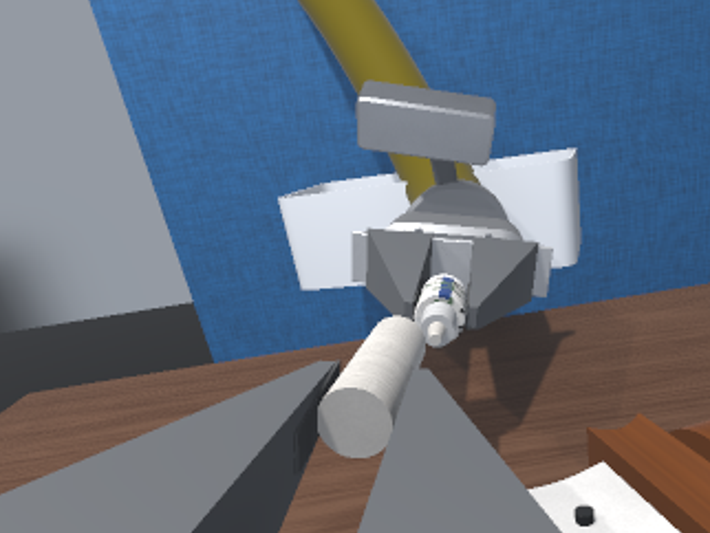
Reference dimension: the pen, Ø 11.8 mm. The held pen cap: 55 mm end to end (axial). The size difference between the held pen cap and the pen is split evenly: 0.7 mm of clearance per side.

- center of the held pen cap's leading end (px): (398, 343)
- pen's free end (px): (435, 339)
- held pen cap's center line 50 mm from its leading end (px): (359, 413)
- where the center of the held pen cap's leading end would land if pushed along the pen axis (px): (401, 335)
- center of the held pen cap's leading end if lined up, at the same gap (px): (433, 347)

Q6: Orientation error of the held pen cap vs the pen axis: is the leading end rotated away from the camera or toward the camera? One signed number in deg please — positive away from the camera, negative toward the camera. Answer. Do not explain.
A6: -1.2

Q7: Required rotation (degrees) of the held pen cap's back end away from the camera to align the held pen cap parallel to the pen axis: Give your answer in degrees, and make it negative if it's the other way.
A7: -1.2

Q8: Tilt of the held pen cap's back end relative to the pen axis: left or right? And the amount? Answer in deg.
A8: left, 2.6°

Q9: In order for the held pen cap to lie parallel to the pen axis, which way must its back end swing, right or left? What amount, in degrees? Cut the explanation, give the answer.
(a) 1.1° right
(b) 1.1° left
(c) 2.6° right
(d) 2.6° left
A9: c
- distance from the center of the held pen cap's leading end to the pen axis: 10.2 mm
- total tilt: 2.8°
